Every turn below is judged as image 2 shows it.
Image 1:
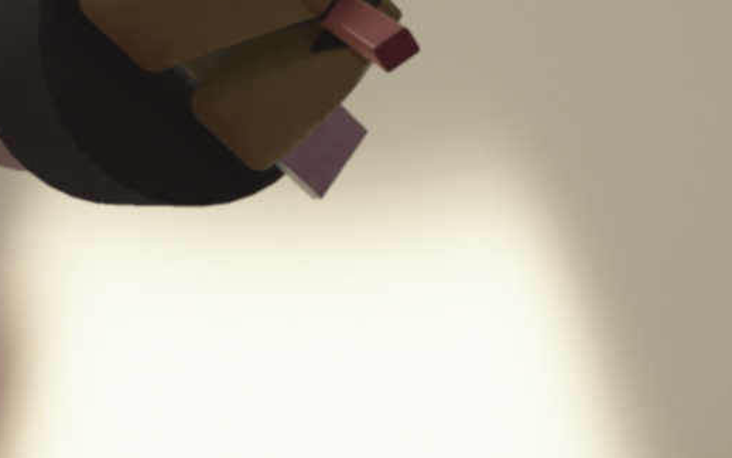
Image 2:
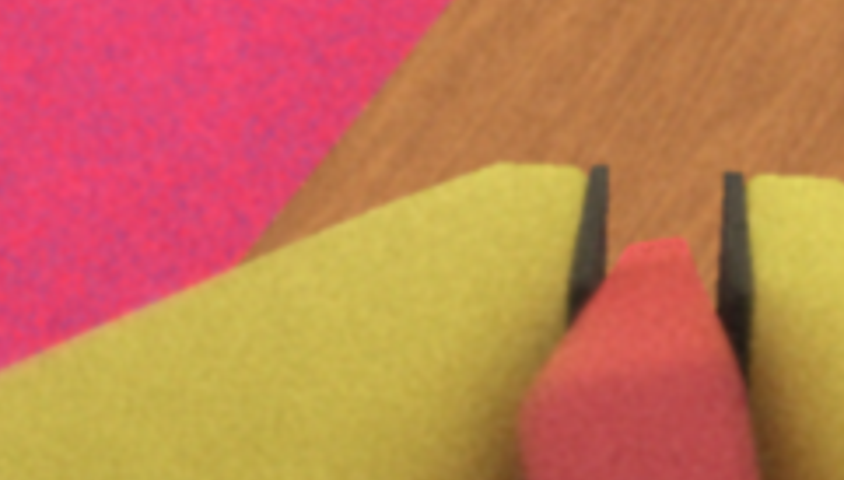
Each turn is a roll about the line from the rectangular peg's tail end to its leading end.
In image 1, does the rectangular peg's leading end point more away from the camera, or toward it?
toward
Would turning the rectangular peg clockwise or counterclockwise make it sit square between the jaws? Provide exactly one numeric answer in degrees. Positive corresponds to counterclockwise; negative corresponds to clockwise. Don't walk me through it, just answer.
-12
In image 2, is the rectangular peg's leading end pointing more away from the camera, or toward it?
away
